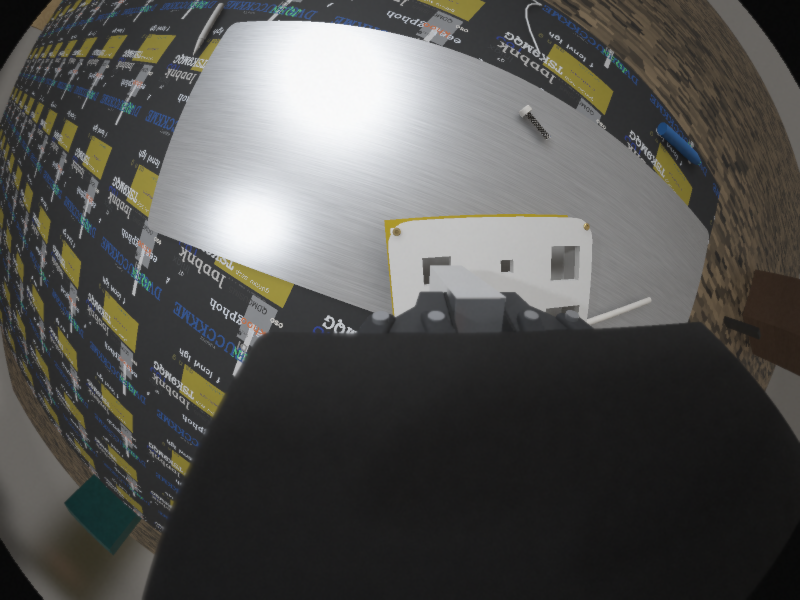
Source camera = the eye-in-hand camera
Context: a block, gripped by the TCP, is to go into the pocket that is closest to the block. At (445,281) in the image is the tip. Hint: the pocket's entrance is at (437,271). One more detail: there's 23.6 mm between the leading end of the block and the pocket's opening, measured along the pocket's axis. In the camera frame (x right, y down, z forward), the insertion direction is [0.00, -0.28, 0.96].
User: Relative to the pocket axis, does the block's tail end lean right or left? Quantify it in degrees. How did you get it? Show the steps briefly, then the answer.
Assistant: Tip at (445,281)
50 mm back along its center line: (472,314)
If it were straight, that would be at (471,311)
The difference has a component of 2.0 px right
At about 2.92 px/mm, that's 2.0 / 2.92 = 0.7 mm
Its tail end leans asin(0.7 / 50) = 1° that way, so its tip points left
So: right, 1°
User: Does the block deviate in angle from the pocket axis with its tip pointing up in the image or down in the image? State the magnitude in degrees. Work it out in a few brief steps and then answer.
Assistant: Tip at (445,281)
50 mm back along its center line: (472,314)
If it were straight, that would be at (471,311)
The difference has a component of 2.7 px down in the image
At about 2.92 px/mm, that's 2.7 / 2.92 = 0.9 mm
Its tail end leans asin(0.9 / 50) = 1° that way, so its tip points up in the image
So: up, 1°
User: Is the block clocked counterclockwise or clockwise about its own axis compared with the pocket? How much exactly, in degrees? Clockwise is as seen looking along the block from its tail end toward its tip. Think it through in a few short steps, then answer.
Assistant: Across its tip, its midline runs from (429,281) to (460,281)
Matched to the pocket, that would run from (429,282) to (460,279)
So it's rolled about 5° clockwise
So: clockwise, 5°
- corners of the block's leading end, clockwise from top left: (429,265), (461,265), (460,296), (429,296)
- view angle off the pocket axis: 13°
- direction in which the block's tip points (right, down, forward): [-0.01, -0.29, 0.96]
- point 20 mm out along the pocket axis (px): (443,277)
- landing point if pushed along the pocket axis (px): (438,272)
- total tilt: 1°
